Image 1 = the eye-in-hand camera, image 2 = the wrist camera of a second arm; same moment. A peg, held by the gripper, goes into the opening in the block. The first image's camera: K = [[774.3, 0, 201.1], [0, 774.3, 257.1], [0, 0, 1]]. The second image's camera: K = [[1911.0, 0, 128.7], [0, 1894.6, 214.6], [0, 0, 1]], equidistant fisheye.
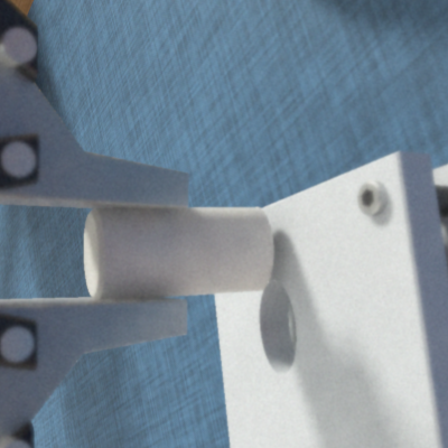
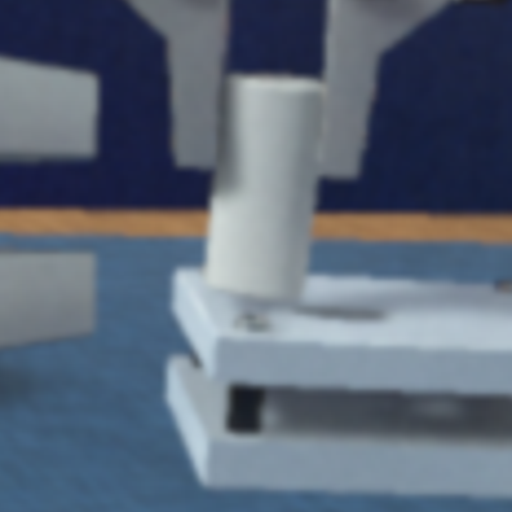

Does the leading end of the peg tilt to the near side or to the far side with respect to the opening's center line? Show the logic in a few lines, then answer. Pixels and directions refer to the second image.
If it were straight, the peg would be seen about 80° from end-on
It's seen about 77° from end-on
Its rear end leans 80 - 77 = 3° to the near side, so its leading end points to the far side
So: far side
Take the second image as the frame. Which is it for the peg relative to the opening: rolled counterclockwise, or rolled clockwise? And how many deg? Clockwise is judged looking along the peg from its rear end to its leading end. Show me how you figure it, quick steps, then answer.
Across its leading end, its midline runs from x=210, y=287 to x=298, y=297
Matched to the opening, that would run from x=210, y=289 to x=297, y=295
So it's rolled about 11° clockwise
So: clockwise, 11°
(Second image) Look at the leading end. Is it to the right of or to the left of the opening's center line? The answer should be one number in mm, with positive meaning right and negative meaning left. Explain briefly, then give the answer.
Leading end at x=254, y=292, opening at x=347, y=314
Gap along the axis ≈ 2.2 mm
Pushed straight in, it lands at x=252, y=307
Its miss has a component of 94.4 px left
Scale that way ≈ 6.98 px/mm
Offset = 94.4 / 6.98 = 13.5 mm
So: -13.5
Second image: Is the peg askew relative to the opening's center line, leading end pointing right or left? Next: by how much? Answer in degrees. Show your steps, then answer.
Leading end at x=254, y=292
30 mm back along its center line: x=275, y=86
If it were straight, that would be at x=270, y=84
The difference has a component of 5.5 px right
At about 7.12 px/mm, that's 5.5 / 7.12 = 0.8 mm
Its rear end leans asin(0.8 / 30) = 2° that way, so its leading end points left
So: left, 2°
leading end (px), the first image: x=262, y=249
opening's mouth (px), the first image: x=277, y=327
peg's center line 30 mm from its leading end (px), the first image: x=97, y=254
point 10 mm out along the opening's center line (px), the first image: x=228, y=330
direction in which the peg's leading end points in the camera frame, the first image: [0.89, -0.03, 0.45]
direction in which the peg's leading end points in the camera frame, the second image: [-0.09, 0.98, 0.20]
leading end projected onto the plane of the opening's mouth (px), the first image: x=273, y=249
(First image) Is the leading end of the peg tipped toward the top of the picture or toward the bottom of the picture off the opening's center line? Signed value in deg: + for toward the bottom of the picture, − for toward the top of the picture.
-1
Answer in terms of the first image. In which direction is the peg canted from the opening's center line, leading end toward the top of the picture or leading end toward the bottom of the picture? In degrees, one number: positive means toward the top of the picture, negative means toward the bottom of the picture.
1
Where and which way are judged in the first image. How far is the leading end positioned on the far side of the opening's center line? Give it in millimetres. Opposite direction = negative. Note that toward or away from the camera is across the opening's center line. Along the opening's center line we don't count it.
0.3
